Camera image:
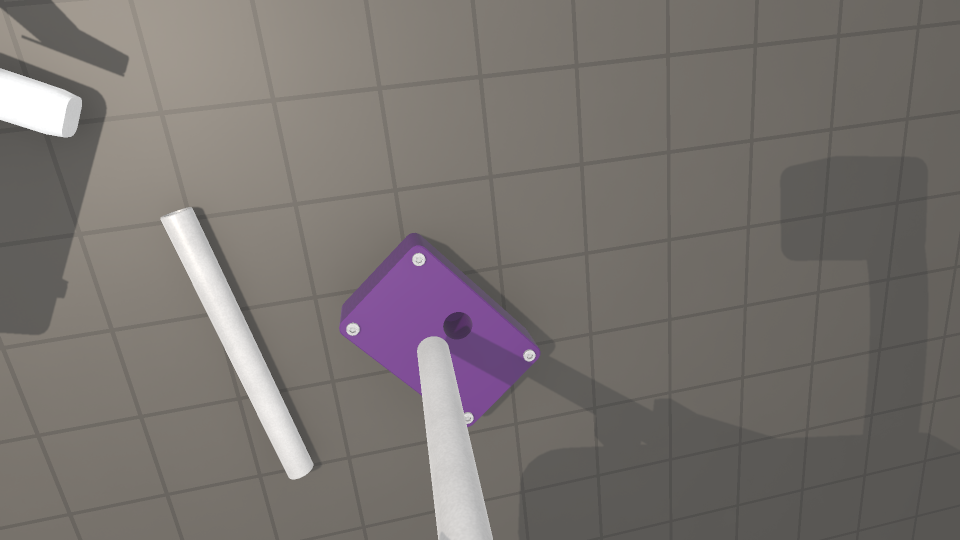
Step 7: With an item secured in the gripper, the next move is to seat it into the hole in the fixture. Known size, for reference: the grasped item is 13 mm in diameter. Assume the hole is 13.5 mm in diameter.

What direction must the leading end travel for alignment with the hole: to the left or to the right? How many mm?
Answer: Right, 13.4 mm
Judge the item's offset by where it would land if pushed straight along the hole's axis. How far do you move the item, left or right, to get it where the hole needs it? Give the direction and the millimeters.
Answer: 13.4 mm right
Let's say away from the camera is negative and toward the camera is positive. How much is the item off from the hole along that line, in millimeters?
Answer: +4.5 mm
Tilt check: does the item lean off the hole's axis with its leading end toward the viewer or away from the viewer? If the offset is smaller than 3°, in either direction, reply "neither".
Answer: neither
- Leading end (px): (433, 350)
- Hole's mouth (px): (457, 325)
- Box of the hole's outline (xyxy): [443, 312, 472, 339]
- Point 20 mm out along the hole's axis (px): (464, 343)
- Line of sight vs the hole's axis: 24°
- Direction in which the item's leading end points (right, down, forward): [-0.15, -0.31, 0.94]
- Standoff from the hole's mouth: 26.2 mm
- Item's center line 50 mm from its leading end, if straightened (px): (449, 415)
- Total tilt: 2°
